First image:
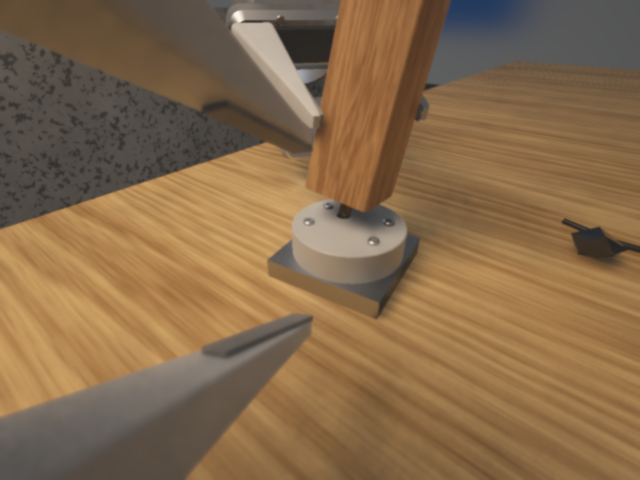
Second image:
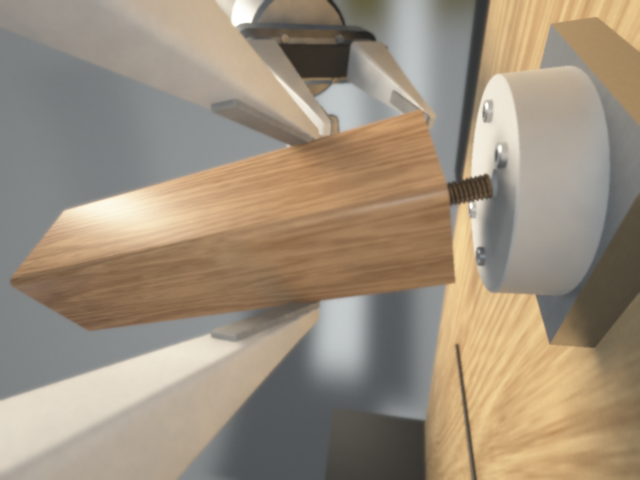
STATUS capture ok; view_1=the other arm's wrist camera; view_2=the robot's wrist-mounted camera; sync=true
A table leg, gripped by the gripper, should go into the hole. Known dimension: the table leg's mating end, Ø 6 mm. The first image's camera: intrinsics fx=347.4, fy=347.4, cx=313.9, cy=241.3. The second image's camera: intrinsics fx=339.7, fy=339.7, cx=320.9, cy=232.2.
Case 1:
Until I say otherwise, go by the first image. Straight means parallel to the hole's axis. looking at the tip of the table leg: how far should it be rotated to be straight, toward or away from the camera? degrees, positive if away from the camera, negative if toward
+4°

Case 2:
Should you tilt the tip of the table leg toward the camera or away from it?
away

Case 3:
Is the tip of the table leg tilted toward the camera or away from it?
toward

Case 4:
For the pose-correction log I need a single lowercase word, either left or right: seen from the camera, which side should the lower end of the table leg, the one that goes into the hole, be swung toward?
right

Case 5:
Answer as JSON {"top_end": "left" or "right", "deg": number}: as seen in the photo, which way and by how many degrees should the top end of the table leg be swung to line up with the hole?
{"top_end": "left", "deg": 10}

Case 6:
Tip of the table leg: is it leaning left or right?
Left.
